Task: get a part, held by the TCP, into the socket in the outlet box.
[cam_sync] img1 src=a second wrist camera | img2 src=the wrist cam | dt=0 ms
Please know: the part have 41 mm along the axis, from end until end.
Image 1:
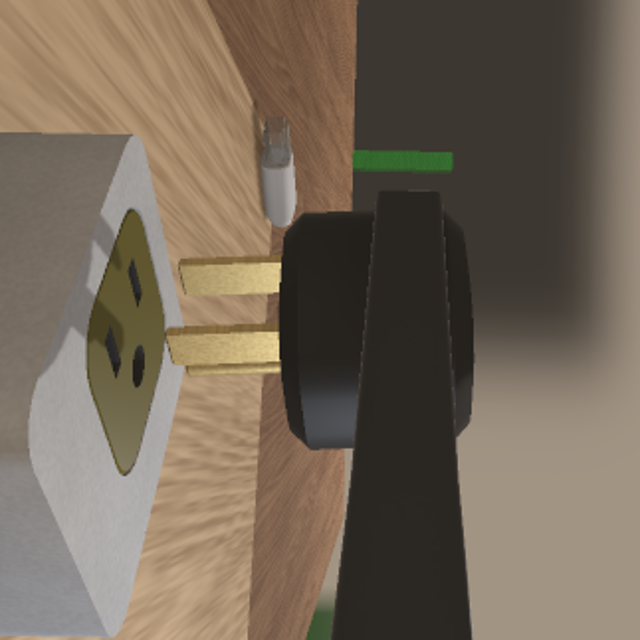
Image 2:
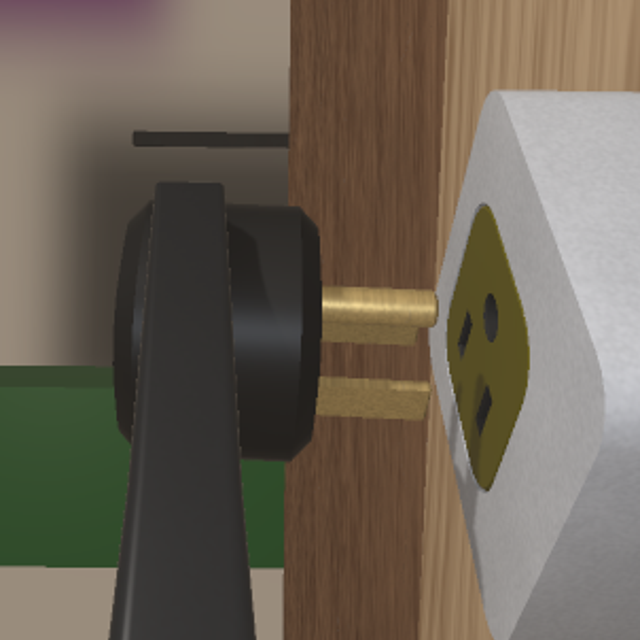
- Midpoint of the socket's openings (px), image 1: (131, 340)
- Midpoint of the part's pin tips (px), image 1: (181, 334)
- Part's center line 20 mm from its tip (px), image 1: (321, 329)
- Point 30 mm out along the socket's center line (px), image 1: (343, 343)
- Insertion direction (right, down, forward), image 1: [-1.00, -0.02, -0.01]
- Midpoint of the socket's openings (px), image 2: (481, 347)
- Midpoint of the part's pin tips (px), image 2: (429, 338)
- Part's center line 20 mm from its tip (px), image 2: (278, 331)
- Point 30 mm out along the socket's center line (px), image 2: (255, 344)
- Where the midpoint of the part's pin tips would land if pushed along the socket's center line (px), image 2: (479, 339)
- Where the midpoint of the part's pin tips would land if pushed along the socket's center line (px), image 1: (133, 333)
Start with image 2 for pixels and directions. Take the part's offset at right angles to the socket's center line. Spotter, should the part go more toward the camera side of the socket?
Yes
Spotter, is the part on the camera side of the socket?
No
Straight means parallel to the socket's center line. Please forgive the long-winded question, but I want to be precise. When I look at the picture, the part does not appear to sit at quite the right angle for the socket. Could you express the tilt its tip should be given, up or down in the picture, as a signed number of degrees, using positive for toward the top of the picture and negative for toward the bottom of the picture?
+2°
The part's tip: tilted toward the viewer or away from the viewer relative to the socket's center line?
Toward
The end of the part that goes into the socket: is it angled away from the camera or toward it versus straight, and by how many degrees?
Toward the camera, 3°
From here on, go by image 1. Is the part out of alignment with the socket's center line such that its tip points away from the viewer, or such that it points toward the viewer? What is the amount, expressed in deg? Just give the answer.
1 degree toward
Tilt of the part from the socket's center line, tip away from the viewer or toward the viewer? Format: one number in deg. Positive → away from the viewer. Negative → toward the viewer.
-1
